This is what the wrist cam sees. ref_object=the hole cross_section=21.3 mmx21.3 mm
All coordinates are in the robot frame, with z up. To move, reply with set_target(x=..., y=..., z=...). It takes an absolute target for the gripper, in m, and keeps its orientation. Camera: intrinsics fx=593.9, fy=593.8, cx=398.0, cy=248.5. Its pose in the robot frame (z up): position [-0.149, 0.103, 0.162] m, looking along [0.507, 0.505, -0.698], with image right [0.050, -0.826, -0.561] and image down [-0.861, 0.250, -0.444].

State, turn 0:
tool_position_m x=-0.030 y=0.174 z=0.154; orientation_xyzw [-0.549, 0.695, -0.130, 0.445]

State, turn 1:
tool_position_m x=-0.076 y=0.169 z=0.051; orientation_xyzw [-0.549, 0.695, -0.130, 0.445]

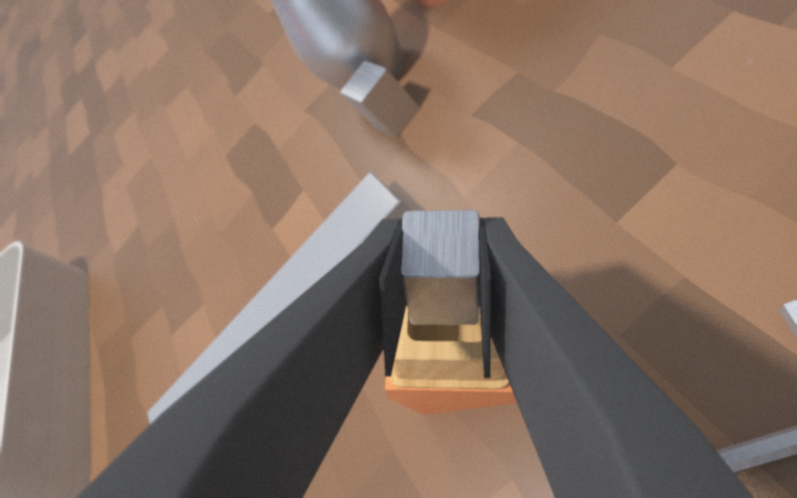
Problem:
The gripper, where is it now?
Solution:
x=-0.076 y=0.169 z=0.051
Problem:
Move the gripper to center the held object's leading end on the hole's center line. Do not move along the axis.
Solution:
set_target(x=-0.077, y=0.169, z=0.051)
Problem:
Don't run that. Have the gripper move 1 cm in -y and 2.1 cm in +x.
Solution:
set_target(x=-0.055, y=0.159, z=0.051)
